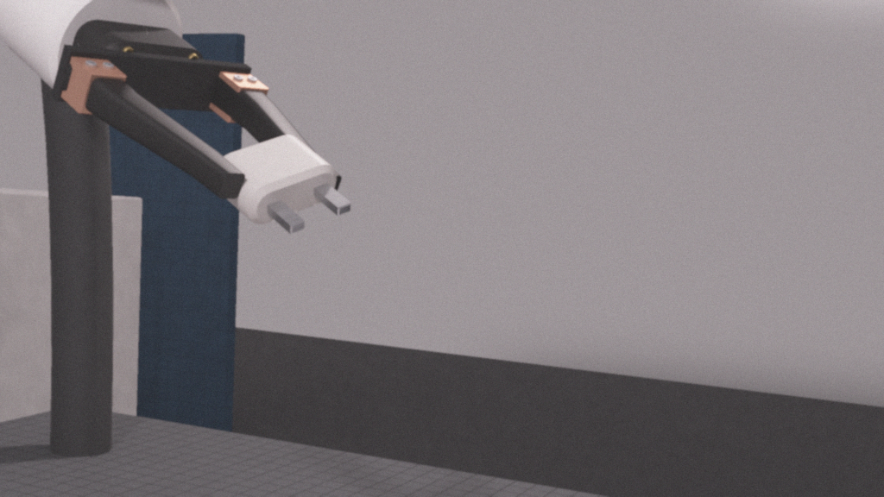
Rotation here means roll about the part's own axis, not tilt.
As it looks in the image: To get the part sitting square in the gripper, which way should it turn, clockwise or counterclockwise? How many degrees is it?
21 degrees clockwise

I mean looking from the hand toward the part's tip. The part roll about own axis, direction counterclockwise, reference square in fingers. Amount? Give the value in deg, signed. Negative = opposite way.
-21
